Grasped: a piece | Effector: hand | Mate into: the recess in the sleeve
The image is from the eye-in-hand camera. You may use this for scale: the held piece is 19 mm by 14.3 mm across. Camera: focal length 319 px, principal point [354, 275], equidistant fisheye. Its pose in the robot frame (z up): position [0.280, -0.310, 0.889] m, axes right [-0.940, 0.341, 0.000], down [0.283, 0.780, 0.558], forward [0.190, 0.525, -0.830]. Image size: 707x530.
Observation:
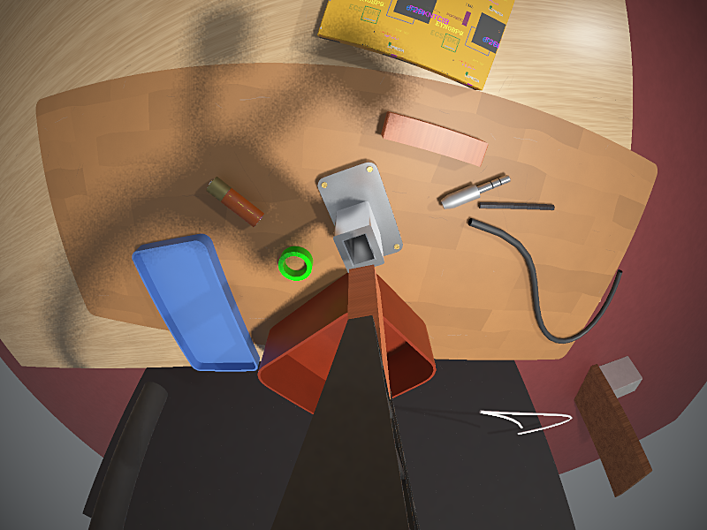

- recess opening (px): [359, 250]
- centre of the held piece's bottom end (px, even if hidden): [364, 279]
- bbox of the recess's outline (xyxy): [343, 234, 374, 265]
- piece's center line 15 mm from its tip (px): [365, 295]
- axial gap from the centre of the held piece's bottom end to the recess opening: 34 mm
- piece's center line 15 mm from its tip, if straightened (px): [365, 295]
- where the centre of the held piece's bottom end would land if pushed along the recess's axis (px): [363, 250]

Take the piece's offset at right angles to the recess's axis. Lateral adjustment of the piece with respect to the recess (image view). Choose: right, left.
Left

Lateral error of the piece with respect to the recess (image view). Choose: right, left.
Right

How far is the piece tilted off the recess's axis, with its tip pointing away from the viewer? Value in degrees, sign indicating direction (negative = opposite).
0

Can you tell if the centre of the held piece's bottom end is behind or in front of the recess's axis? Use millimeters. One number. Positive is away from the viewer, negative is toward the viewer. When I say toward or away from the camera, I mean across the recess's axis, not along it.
0

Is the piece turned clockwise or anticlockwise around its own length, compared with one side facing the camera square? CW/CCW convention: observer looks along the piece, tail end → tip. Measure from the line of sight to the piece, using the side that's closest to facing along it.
anticlockwise

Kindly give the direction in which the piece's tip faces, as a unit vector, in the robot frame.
[0.00, 0.00, -1.00]

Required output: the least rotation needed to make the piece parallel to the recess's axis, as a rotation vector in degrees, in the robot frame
[0, 0, 0]

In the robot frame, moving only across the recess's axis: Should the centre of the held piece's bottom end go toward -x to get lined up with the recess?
no

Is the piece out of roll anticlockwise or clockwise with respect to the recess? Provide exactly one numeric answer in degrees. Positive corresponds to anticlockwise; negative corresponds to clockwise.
-7

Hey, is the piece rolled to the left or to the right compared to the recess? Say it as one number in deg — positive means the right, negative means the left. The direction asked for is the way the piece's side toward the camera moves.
7
